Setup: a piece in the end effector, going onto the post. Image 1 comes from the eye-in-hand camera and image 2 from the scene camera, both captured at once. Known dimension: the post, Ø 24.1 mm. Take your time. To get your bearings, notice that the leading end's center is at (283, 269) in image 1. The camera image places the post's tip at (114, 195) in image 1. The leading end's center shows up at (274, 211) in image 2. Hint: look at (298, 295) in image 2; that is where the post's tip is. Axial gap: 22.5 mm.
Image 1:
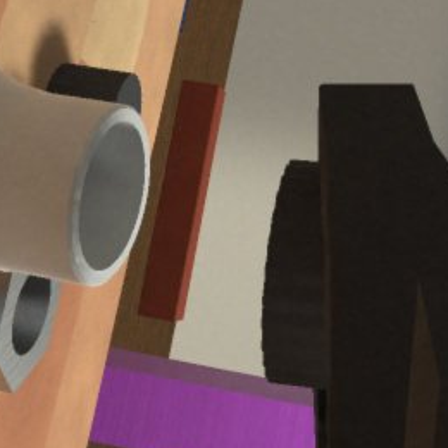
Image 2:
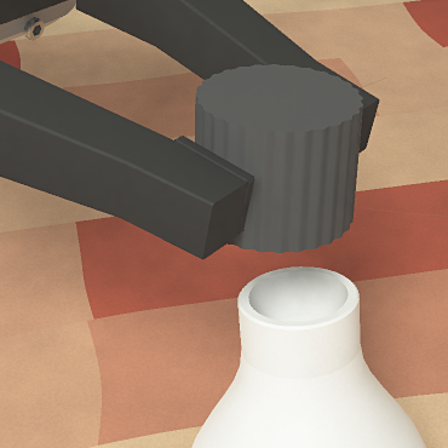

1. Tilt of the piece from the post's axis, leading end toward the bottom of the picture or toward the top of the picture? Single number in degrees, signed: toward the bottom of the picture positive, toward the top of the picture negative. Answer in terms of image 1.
4.5

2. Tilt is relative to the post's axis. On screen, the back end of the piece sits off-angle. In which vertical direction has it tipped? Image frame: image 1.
Up

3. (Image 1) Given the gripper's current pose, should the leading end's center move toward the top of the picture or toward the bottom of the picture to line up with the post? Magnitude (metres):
0.0055 m up

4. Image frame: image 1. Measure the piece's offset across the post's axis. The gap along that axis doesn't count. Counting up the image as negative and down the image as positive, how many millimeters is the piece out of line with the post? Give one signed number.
+5.5 mm

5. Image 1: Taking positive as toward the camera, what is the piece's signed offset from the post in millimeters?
-6.6 mm

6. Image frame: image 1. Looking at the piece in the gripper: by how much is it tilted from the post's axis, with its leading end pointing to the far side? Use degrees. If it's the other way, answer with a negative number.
-4.3
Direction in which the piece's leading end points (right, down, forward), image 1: [-0.99, -0.07, 0.15]
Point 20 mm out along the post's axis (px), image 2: (293, 204)
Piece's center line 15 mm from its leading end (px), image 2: (277, 137)
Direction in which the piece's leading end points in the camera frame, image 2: [-0.06, 0.86, 0.51]
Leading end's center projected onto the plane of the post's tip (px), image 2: (280, 317)
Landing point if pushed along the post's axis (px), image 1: (125, 239)
